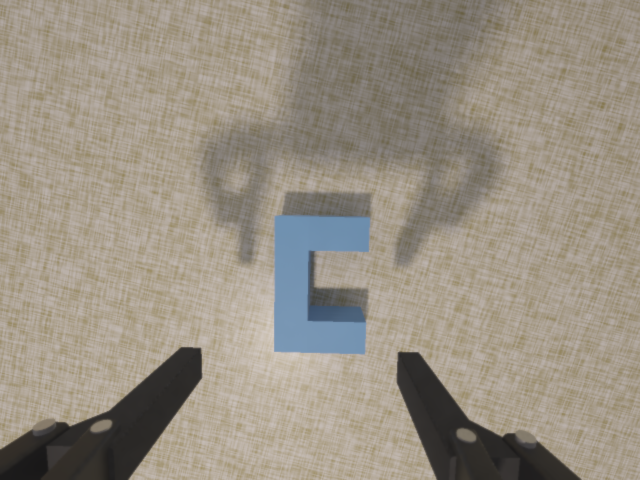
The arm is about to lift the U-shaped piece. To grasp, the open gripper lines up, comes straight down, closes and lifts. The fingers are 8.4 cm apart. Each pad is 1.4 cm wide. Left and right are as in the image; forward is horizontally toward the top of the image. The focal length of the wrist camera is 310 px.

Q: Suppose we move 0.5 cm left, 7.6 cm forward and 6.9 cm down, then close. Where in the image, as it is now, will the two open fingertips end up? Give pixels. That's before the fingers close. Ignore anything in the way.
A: (233, 192) and (367, 194)

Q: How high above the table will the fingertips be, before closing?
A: 0.9 cm

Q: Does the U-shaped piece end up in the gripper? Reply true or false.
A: false
